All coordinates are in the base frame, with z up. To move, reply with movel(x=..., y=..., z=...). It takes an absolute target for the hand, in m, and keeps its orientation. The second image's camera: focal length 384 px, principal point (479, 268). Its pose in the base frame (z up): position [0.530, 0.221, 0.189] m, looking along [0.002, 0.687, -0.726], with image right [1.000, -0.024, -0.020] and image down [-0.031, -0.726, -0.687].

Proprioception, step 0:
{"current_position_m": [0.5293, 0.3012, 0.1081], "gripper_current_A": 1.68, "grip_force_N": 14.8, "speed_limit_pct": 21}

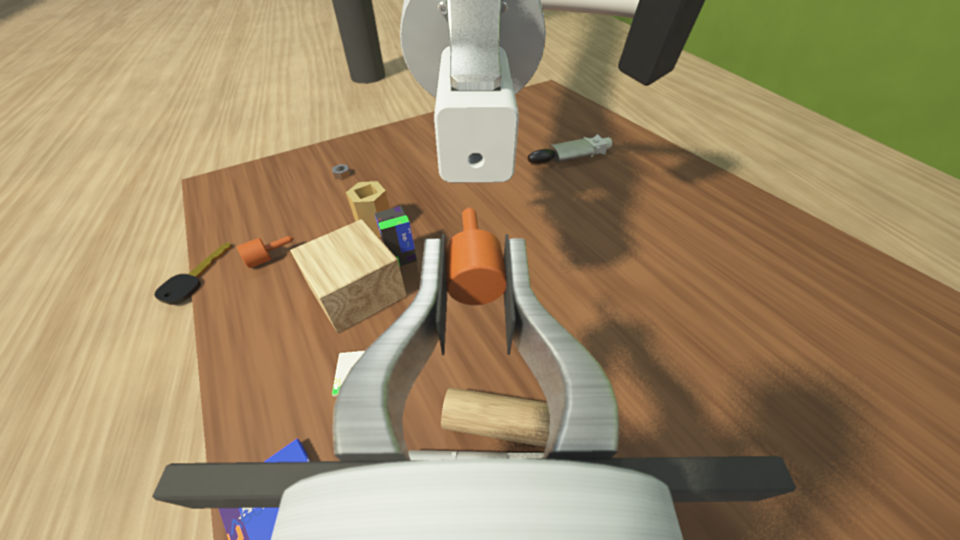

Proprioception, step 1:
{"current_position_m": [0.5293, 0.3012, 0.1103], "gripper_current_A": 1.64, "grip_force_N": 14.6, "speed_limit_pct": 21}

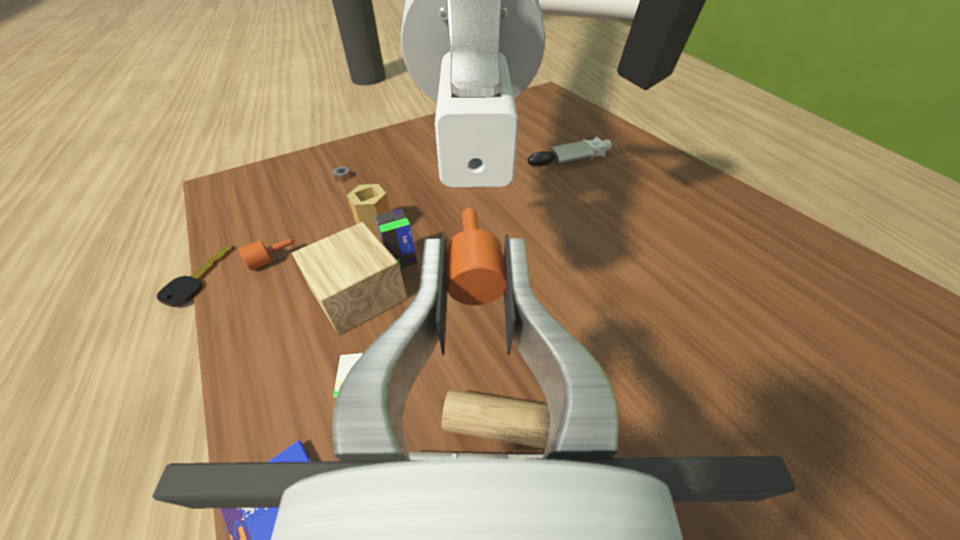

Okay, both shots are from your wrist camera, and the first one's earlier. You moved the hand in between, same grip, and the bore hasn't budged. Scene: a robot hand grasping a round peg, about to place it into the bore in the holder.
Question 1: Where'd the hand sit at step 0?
[0.5293, 0.3012, 0.1081]

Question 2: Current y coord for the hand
0.3012

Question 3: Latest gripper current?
1.64 A
